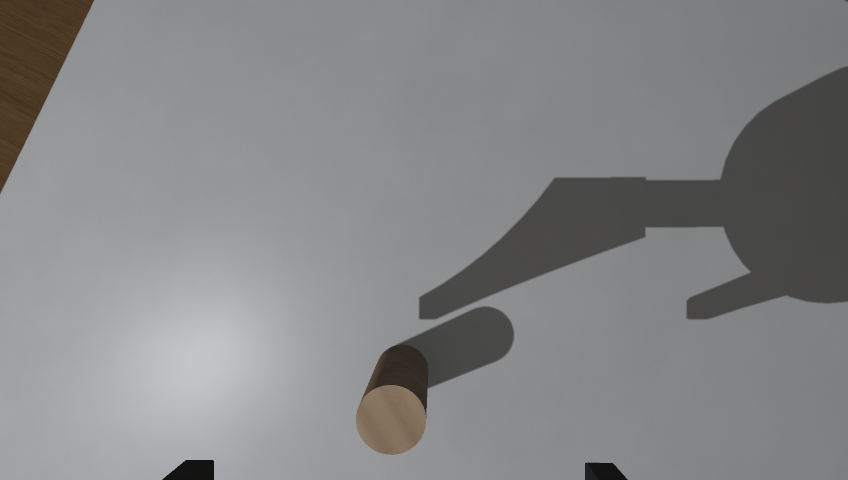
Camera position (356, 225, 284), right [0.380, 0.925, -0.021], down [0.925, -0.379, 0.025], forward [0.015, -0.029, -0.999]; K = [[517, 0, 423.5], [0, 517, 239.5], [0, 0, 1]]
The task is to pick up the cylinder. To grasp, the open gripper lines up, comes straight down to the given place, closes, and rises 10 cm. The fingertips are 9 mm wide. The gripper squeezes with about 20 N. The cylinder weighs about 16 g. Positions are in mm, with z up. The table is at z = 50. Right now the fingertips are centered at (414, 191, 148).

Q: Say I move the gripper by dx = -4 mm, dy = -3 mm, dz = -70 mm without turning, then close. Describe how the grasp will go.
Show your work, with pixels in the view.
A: Open fingertips: (278, 384) and (524, 385)
Their height above the table: 28 mm
Way in: clear.
The fingers overlap it by 32 mm from their tips.
Width at the pads: 23 mm
Once gripped, the pads press on it head-on.
Weight: about 16 g
Center of mass: (397, 391), 2 mm horizontally from the middle of where it's gripped
The pads can hold that.
Answer: It's held firmly, and lifts cleanly.
